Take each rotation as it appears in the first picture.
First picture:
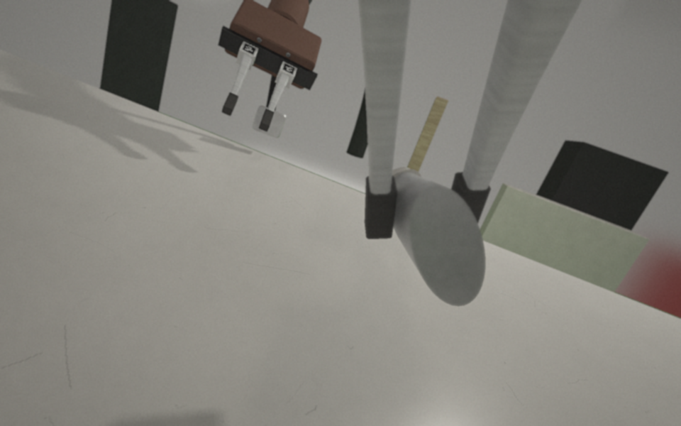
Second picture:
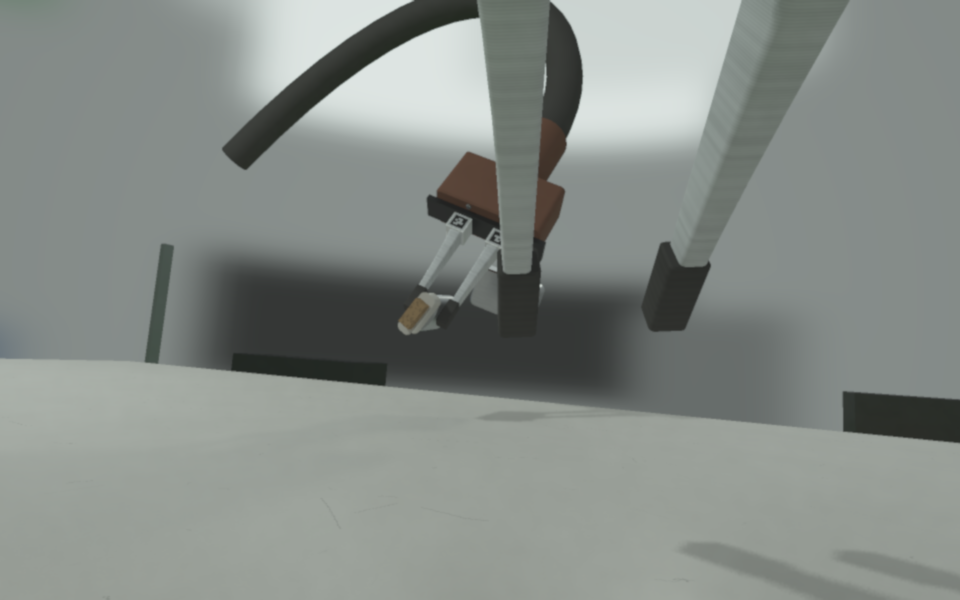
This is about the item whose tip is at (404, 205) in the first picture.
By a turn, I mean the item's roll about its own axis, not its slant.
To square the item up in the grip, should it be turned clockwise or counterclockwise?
clockwise
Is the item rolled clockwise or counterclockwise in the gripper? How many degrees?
counterclockwise, 16 deg
